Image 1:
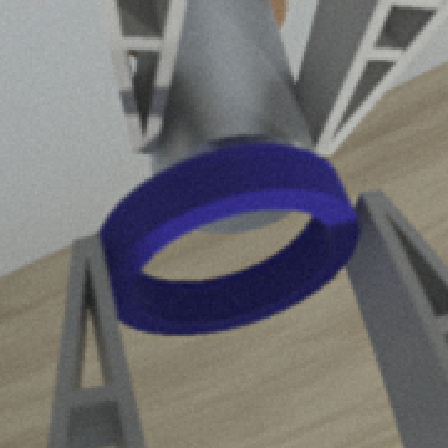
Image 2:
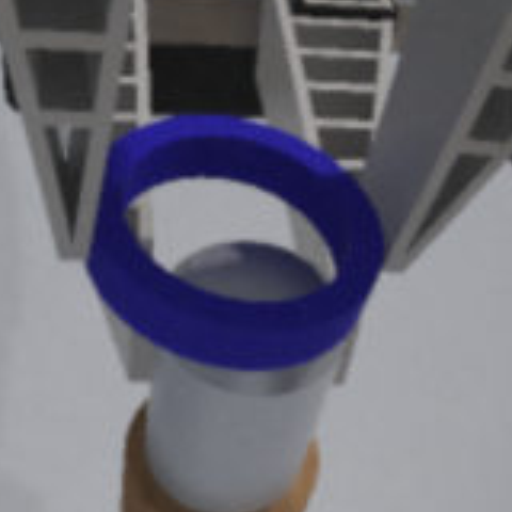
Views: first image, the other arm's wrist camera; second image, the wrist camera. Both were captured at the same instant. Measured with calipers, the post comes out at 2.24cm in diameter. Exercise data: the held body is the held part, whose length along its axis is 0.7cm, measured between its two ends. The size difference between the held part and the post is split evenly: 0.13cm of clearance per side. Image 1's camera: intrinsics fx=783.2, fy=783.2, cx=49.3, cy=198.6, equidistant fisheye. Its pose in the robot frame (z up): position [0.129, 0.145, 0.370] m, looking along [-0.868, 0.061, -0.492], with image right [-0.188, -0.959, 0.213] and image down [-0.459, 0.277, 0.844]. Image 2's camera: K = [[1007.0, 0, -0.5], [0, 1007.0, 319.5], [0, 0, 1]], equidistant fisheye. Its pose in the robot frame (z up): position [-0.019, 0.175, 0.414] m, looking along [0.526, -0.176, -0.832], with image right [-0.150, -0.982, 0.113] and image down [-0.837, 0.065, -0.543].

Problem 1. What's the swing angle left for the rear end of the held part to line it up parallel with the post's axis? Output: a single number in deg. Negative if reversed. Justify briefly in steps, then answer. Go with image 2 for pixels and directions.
Leading end at (226, 255)
10 mm back along its center line: (246, 187)
If it were straight, that would be at (235, 191)
The difference has a component of 9.9 px right
At about 9.72 px/mm, that's 9.9 / 9.72 = 1.0 mm
Its rear end leans asin(1.0 / 10) = 6° that way, so its leading end points left
Final answer: +6
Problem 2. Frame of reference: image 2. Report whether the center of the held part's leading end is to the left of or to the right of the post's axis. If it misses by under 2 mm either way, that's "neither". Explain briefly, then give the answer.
Leading end at (226, 255), post at (255, 303)
Gap along the axis ≈ 5.8 mm
Pushed straight on, it lands at (221, 287)
Its miss has a component of 36.3 px left
Scale that way ≈ 8.76 px/mm
Offset = 36.3 / 8.76 = 4.1 mm
Final answer: Left
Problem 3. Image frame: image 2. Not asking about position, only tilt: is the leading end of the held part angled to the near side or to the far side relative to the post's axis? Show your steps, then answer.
If it were straight, the held part would be seen about 41° from end-on
It's seen about 46° from end-on
Its rear end leans 46 - 41 = 5° to the far side, so its leading end points to the near side
Final answer: Near side
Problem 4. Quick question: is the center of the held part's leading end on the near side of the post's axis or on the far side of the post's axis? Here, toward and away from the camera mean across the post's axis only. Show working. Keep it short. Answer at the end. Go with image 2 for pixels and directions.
Image 2: leading end at (226, 255), post at (255, 303)
Image 1: leading end at (221, 227), post at (239, 198)
Let g be the gap along the axis, d the offset away from image 2's camera, and s the offset to the right in image 2
s ≈ -4.1 mm
In image 2 it looks 4.5 mm out along the axis: 0.62 g + 0.78 d + 0.02 s = 4.5
In image 1 it looks 3.1 mm out along the axis: 0.85 g - 0.45 d + 0.27 s = 3.1
Solving: g = 5.7 mm, d = 1.4 mm
Final answer: Far side
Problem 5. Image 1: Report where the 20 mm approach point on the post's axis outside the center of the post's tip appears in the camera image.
(262, 337)
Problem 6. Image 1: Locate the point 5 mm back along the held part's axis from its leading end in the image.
(231, 260)
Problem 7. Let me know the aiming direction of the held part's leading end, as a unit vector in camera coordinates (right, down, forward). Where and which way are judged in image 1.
[-0.14, -0.79, 0.59]
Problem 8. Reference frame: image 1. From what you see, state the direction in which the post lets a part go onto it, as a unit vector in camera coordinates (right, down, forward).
[-0.02, -0.83, 0.55]
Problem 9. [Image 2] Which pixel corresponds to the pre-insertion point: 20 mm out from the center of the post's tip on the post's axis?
(279, 178)
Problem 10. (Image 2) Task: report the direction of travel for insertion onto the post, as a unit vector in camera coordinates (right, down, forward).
[0.07, 0.60, 0.80]
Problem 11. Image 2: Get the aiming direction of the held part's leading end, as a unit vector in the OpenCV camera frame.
[-0.05, 0.64, 0.77]
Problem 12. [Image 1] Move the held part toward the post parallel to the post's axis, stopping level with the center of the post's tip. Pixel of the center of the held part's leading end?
(214, 189)
